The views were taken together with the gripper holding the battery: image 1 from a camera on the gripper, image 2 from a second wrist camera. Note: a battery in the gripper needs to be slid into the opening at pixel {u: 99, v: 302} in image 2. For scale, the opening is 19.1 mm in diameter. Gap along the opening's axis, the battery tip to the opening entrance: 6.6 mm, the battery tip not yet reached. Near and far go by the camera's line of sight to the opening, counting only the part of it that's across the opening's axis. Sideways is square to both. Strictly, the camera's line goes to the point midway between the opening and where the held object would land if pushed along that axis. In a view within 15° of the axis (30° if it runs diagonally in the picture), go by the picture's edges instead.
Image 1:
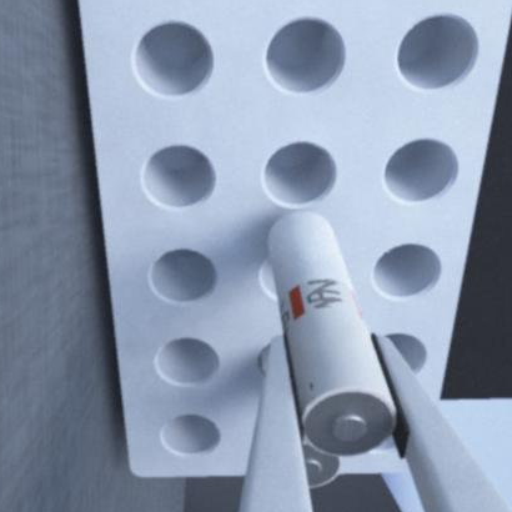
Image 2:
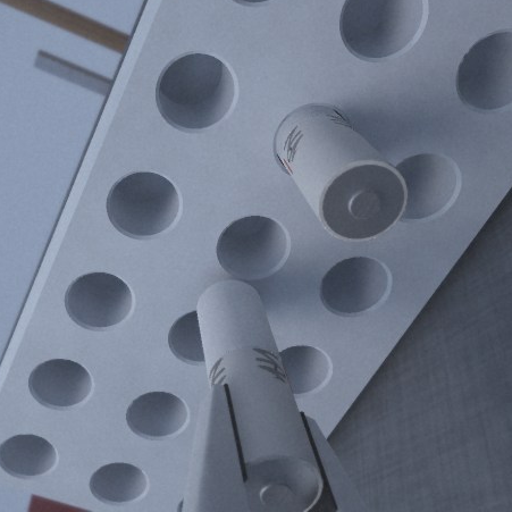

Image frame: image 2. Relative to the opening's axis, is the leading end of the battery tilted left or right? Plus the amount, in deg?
0.0°
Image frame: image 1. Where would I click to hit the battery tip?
(300, 239)
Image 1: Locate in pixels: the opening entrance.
(419, 172)
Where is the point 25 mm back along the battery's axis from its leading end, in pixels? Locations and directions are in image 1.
(314, 294)
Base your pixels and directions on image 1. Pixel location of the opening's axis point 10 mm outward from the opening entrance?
(431, 189)
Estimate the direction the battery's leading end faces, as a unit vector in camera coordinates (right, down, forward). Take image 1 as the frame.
[0.00, -0.45, 0.89]
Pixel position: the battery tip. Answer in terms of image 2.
(228, 307)
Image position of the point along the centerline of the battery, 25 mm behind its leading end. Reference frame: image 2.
(242, 361)
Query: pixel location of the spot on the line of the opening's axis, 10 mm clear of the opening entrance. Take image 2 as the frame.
(98, 321)
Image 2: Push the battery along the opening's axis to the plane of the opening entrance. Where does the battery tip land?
(225, 295)
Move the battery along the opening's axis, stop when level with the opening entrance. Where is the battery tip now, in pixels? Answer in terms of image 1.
(297, 227)
